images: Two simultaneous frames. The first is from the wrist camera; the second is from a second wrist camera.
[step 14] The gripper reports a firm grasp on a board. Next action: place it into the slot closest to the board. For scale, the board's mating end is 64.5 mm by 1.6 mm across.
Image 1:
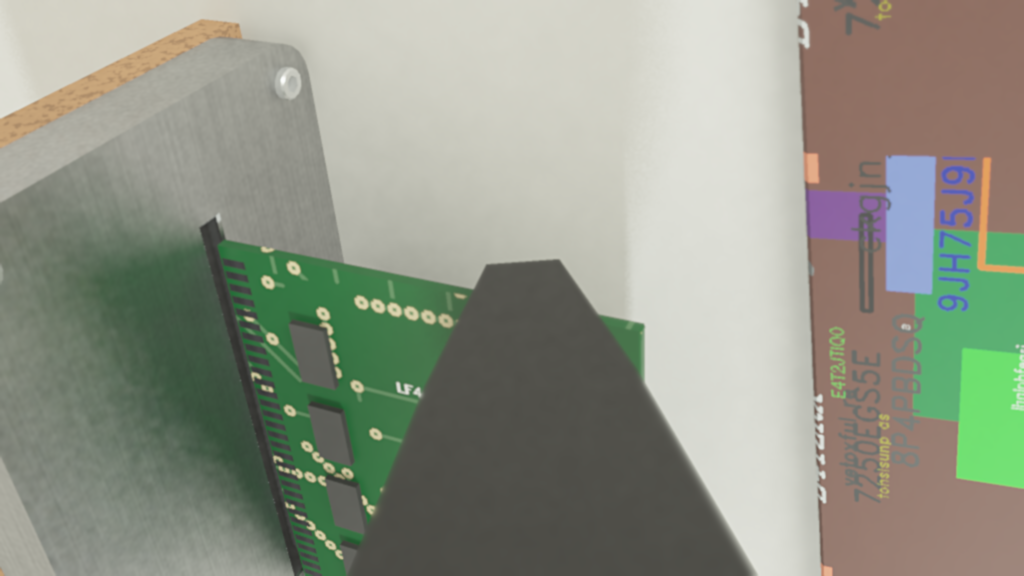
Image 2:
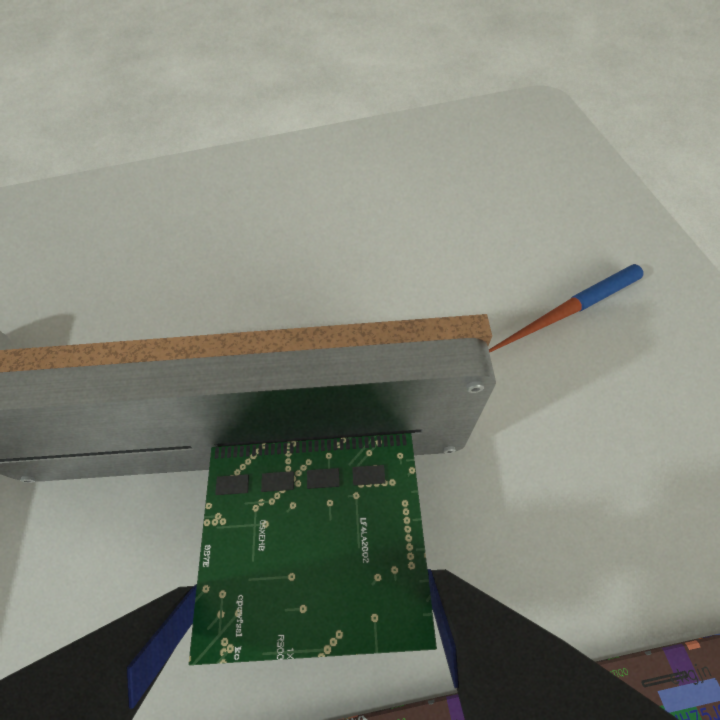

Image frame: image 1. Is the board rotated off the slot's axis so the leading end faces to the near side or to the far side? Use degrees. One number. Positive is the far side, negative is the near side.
-1

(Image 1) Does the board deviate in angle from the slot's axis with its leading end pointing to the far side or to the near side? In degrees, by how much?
near side, 1°

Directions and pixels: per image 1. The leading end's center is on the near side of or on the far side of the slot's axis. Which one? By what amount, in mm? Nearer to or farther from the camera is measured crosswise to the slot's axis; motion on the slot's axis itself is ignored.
far side, 2 mm

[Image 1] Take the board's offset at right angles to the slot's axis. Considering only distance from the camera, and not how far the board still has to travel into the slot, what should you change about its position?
Move it closer to the camera

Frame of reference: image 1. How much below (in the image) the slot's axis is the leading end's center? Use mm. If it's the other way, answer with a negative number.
1

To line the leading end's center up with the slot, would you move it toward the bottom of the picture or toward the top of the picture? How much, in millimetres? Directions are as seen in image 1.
up, 1 mm

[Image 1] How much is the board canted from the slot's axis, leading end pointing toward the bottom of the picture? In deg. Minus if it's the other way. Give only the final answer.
1

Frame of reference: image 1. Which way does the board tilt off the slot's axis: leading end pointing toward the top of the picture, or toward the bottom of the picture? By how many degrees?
down, 1°
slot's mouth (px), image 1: (261, 417)
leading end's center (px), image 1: (268, 427)
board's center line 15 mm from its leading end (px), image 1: (354, 451)
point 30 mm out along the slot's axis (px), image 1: (438, 470)
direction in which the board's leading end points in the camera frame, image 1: [-0.91, -0.18, 0.38]
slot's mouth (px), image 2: (318, 438)
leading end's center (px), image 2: (311, 440)
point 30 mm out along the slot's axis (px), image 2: (319, 538)
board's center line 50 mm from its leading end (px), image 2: (312, 620)
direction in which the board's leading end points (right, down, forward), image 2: [-0.06, -0.88, 0.47]
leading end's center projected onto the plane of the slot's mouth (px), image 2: (311, 440)
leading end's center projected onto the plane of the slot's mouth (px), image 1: (267, 427)
